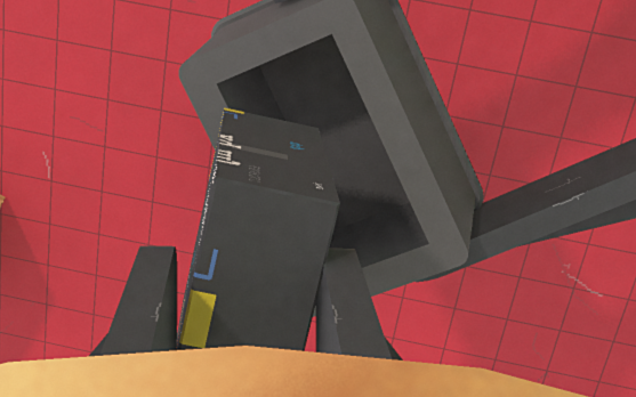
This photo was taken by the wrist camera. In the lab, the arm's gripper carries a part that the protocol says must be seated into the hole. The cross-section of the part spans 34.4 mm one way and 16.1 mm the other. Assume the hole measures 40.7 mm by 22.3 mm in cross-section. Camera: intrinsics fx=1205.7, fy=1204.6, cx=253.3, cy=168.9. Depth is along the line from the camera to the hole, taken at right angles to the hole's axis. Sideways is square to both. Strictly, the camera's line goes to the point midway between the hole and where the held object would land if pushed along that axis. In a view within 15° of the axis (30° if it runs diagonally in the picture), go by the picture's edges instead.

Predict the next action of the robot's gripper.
Swing the part's rear end 8.0° left and 11.7° to the far side, pivoting on its tip. Twist it 37.7° counterclockwise, as seen from its rear end. Move the part 0.7 cm right and 1.1 cm to the near side. Then push it straight in.
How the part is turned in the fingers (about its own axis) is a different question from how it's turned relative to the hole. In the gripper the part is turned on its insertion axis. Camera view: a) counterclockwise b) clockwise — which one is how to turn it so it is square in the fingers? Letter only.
a
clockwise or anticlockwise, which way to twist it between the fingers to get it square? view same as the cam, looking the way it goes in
anticlockwise
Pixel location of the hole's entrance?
x=323, y=164
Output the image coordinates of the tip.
x=249, y=214
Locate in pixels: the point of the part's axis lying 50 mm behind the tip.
x=248, y=313
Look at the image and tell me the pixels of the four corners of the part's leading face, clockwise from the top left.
x=224, y=107, x=318, y=127, x=273, y=317, x=183, y=299
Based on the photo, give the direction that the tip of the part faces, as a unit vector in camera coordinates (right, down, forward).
[0.00, -0.22, 0.98]
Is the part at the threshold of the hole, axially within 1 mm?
No
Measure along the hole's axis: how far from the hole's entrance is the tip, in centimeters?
1.0 cm
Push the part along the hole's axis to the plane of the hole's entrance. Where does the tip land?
x=261, y=195
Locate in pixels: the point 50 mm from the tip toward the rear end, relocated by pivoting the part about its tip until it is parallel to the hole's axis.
x=166, y=350
